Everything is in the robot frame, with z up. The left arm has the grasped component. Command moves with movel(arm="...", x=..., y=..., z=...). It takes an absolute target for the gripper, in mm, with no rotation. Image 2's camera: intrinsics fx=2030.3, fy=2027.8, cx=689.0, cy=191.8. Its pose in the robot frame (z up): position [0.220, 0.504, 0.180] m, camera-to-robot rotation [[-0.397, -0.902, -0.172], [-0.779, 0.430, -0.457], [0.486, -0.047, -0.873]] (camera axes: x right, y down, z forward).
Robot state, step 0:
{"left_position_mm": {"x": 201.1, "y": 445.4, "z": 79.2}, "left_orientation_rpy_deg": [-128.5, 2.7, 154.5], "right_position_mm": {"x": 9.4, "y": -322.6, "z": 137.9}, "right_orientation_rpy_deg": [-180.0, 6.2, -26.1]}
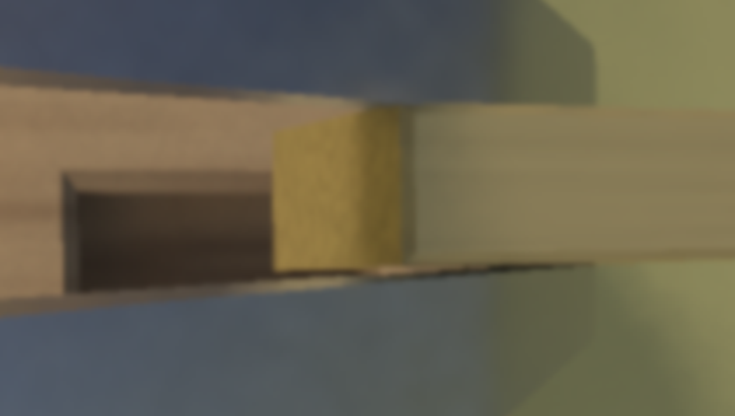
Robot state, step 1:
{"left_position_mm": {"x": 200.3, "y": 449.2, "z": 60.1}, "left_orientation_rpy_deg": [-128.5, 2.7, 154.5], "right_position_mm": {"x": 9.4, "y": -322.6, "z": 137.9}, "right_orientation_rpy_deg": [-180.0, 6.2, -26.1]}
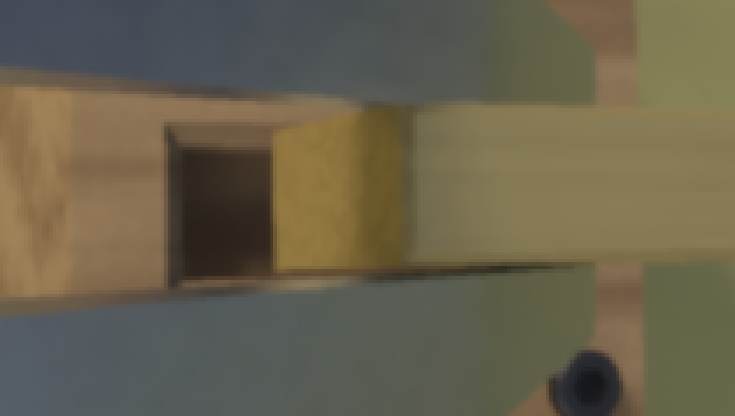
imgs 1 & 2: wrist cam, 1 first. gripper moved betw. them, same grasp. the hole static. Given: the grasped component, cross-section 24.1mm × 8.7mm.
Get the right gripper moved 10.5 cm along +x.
movel(arm="right", x=114.4, y=-322.6, z=137.9)
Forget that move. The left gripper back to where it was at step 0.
movel(arm="left", x=201.1, y=445.4, z=79.2)
